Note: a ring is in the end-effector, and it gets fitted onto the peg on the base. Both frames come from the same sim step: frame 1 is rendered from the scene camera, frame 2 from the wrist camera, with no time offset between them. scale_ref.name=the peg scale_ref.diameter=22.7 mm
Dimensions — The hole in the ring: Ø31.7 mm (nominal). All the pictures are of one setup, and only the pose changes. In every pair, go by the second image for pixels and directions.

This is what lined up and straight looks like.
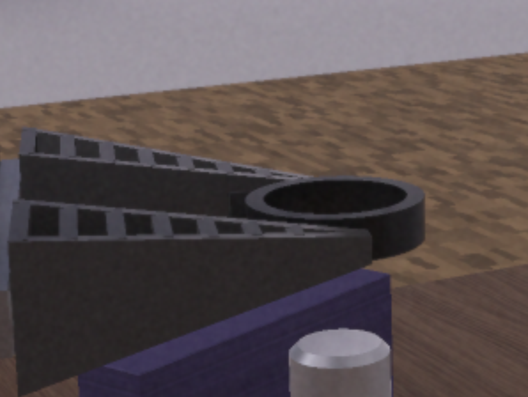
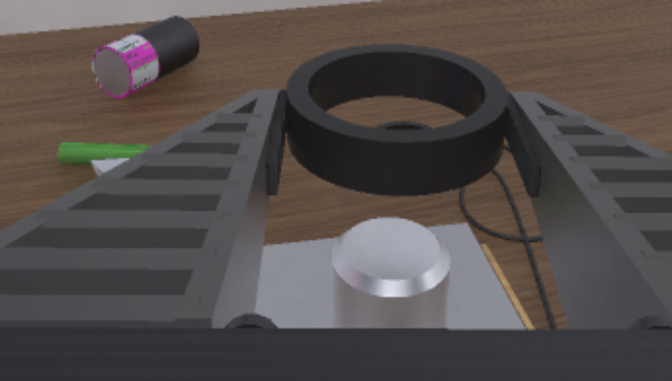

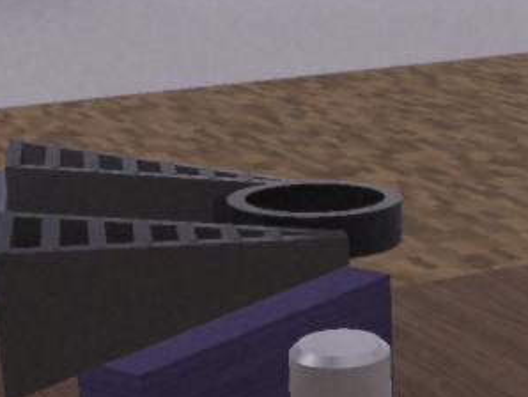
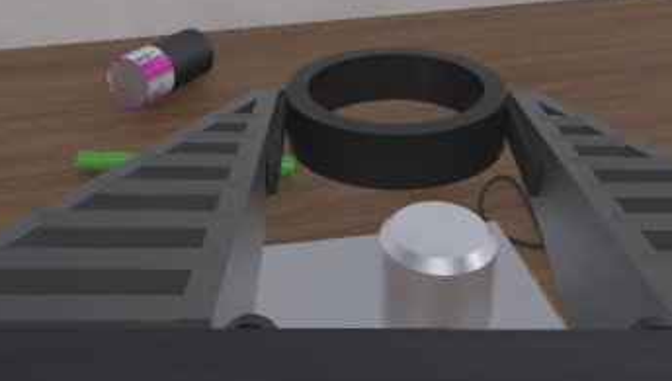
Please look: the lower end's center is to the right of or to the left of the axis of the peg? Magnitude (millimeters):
Left, 8.7 mm
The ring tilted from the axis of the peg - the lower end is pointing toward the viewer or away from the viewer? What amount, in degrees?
Toward, 1.0 degrees
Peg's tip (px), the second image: (438, 228)

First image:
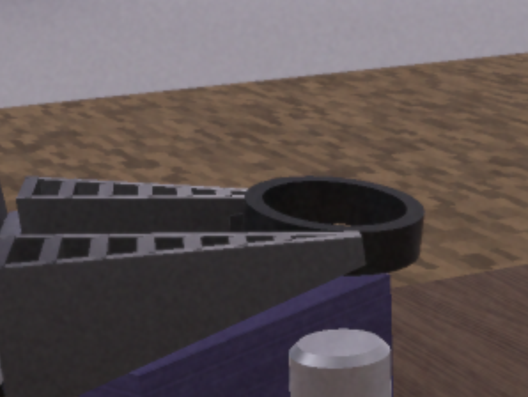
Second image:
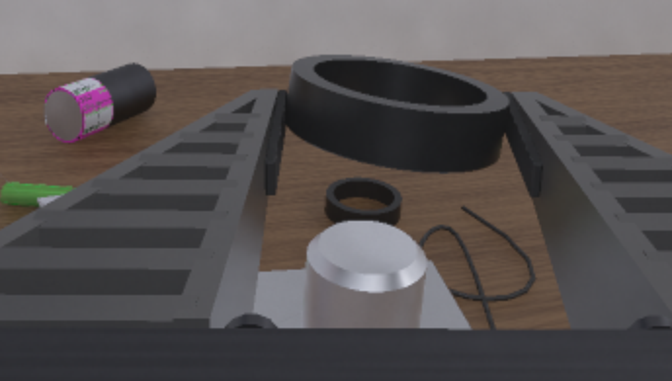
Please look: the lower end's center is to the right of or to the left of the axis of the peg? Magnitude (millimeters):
Right, 2.4 mm
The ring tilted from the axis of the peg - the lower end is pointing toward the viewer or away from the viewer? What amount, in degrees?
Toward, 6.7 degrees
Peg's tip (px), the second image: (367, 245)
